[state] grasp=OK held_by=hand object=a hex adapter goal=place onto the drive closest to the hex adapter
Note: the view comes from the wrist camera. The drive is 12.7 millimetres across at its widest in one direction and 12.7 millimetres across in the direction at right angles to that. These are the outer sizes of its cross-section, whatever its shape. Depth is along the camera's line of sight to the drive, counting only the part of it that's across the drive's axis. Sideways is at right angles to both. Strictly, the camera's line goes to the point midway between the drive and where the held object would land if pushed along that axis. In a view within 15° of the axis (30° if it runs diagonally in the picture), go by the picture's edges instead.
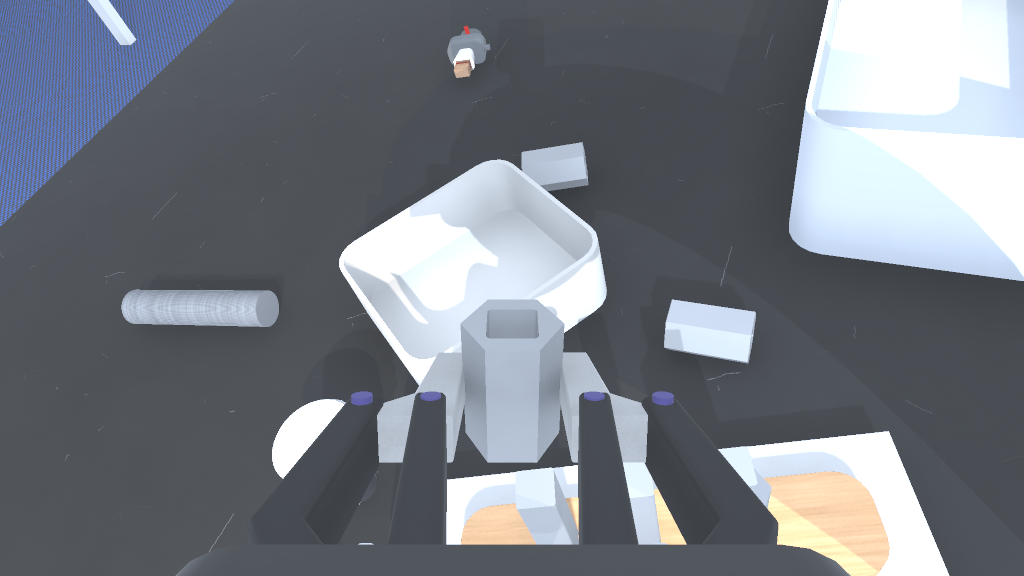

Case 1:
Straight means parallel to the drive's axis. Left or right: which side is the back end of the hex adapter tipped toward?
Right
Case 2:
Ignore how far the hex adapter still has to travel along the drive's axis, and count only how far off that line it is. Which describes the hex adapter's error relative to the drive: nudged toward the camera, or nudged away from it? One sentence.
It's nudged away from the camera.
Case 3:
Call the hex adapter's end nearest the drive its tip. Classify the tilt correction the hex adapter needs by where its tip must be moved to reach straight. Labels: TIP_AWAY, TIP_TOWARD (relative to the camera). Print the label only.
TIP_AWAY
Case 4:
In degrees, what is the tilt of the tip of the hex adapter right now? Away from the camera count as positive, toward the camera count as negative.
-13.7°
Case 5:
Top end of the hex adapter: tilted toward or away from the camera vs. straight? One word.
away
